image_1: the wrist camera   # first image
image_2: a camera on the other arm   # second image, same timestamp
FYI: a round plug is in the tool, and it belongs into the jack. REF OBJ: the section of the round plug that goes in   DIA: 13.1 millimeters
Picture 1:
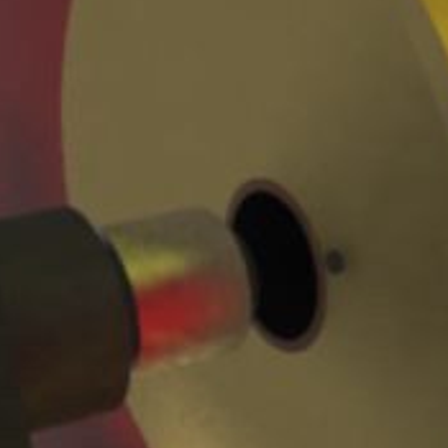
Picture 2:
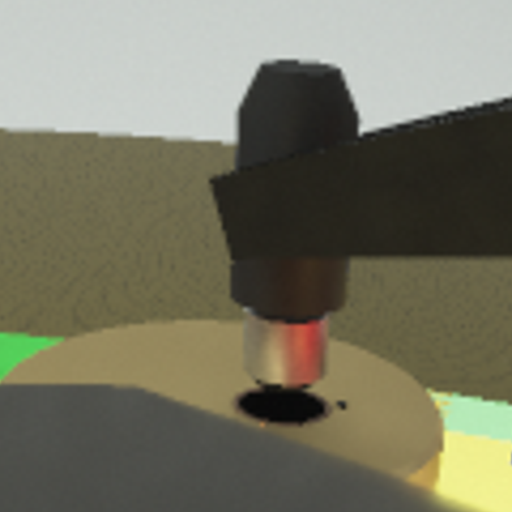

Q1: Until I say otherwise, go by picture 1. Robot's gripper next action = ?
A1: It's lined up and straight, so push it straight in.
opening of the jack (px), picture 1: x=272, y=265
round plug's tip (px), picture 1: x=229, y=275
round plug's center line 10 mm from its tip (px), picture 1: x=126, y=298
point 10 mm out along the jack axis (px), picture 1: x=171, y=288
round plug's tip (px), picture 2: x=283, y=380
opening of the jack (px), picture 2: x=282, y=405
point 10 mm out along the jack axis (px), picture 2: x=285, y=347
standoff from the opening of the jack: 4 mm
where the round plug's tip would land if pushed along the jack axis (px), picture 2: x=281, y=405
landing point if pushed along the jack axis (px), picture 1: x=272, y=265
